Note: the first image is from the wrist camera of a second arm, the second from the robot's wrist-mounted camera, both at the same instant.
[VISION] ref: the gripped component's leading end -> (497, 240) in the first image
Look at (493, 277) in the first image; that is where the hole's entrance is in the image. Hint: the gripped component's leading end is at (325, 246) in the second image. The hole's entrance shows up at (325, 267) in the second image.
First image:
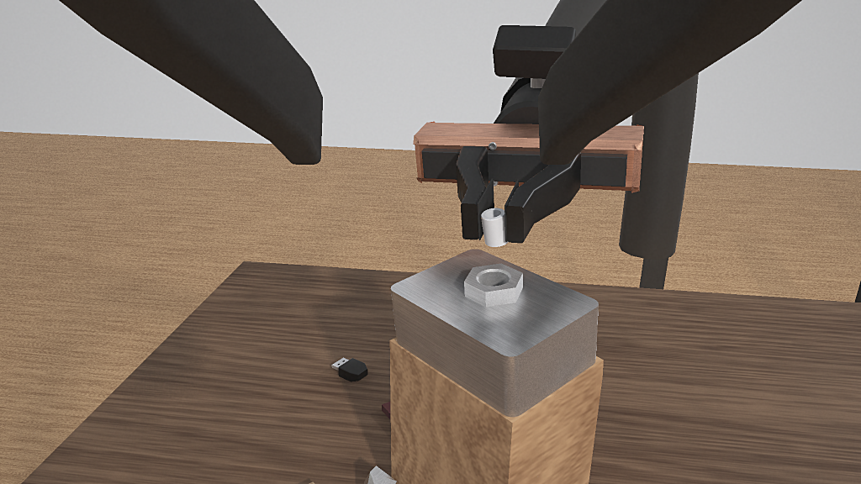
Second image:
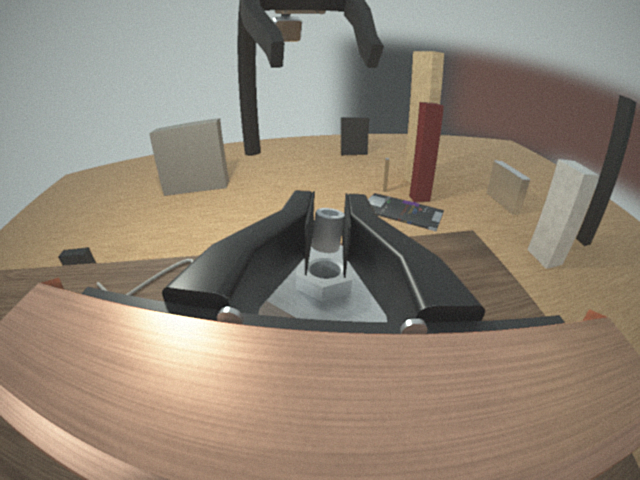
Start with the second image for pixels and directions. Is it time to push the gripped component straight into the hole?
No. Swing the gripped component's tail end 5° left and 6° to the near side, pivoting on its leading end. Shift the gripped component 8 mm to the far side. Then slide it straight in.
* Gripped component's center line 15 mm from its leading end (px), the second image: (330, 214)
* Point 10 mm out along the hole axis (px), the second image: (326, 250)
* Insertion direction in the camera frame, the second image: [-0.06, 0.88, 0.48]
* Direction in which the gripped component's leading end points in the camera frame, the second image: [-0.14, 0.91, 0.39]
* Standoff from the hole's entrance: 17 mm
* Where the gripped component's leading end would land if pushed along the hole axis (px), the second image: (323, 277)
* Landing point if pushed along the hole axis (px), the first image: (498, 269)
